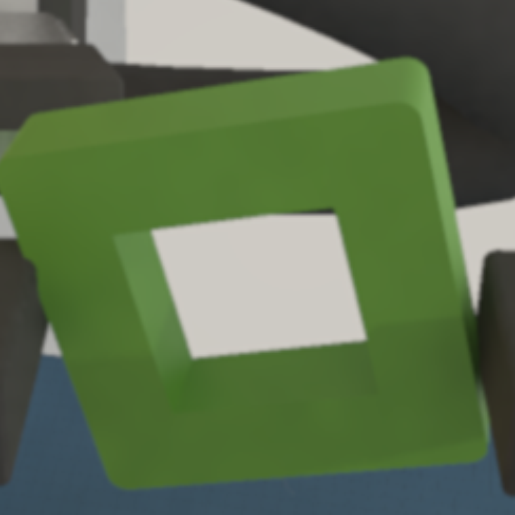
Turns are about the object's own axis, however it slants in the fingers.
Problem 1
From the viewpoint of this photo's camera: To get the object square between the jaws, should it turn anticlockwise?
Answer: no

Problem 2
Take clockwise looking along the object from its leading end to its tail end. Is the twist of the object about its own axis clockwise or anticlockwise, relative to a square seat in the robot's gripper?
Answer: clockwise

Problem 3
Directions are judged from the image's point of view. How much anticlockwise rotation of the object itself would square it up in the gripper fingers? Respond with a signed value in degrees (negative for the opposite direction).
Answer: -15.0

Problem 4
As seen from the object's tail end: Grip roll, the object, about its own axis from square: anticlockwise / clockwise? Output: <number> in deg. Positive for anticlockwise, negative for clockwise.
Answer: +15.0
